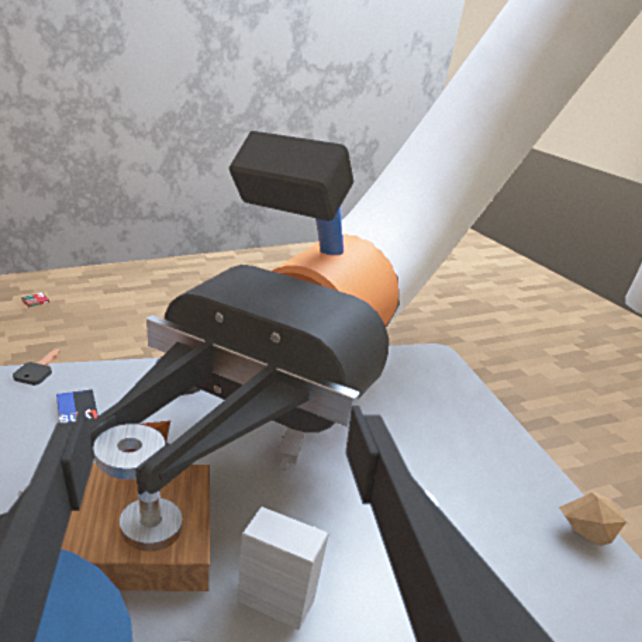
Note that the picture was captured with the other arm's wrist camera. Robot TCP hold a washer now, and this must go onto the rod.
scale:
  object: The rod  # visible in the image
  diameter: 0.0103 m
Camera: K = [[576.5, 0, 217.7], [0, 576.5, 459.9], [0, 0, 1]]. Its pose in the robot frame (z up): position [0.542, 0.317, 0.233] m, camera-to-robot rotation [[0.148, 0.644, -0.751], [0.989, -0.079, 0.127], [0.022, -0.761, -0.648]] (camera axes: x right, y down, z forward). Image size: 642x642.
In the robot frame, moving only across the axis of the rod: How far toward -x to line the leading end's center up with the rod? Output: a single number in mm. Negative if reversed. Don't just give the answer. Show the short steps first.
Move to the right ≈ 6.7 mm, along [-0.01, 1.00, 0.00]
Move further from the camera ≈ 2.1 mm, along [-1.00, -0.01, 0.00]
x: 6.7 × -0.01 + 2.1 × -1.0 = -2.2 mm
Answer: 2.2

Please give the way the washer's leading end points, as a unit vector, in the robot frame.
[0.01, -0.01, -1.00]

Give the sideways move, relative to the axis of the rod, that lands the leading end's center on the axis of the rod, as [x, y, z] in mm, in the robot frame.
[-2.1, 6.7, 0.0]

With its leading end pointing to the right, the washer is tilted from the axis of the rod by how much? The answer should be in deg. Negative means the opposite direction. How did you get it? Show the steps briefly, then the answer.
Leading end at (130,456)
10 mm back along its center line: (129,438)
If it were straight, that would be at (128,438)
The difference has a component of 0.3 px to the right
At about 2.38 px/mm, that's 0.3 / 2.38 = 0.1 mm
Its tail end leans asin(0.1 / 10) = 1° that way, so its leading end points to the left
Answer: -1

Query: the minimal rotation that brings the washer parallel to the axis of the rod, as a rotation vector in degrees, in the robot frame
[1, 1, 0]
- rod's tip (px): (149,494)
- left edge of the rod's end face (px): (138,495)
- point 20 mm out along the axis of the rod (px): (146,462)
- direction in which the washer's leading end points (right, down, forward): [-0.03, 0.77, 0.64]
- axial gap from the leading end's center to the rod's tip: 25.6 mm
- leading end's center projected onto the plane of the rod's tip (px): (134,499)
